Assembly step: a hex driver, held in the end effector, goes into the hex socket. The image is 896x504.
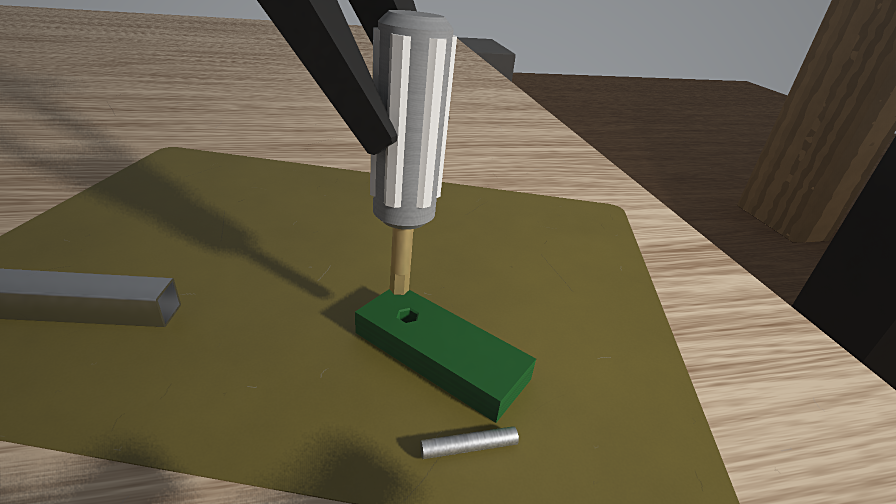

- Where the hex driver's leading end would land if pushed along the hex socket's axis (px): (398, 312)
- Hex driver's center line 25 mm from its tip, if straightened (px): (400, 237)
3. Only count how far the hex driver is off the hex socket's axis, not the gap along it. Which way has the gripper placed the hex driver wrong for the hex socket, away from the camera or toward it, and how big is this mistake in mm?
Away from the camera, 1.3 mm.
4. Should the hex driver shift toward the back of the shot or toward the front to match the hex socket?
Toward the front
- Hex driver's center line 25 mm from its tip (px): (402, 236)
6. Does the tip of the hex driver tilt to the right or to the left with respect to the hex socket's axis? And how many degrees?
1° left
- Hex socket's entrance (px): (408, 315)
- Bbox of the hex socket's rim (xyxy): [398, 309, 417, 321]
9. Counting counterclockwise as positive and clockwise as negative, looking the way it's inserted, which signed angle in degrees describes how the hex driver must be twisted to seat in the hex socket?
21°
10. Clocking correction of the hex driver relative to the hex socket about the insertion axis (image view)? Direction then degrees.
CCW 21 deg
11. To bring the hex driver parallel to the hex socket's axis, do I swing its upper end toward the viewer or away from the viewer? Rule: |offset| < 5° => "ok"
ok
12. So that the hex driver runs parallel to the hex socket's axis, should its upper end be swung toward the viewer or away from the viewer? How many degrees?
2° toward
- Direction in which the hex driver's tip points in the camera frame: [-0.10, 0.85, 0.51]
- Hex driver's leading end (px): (399, 290)
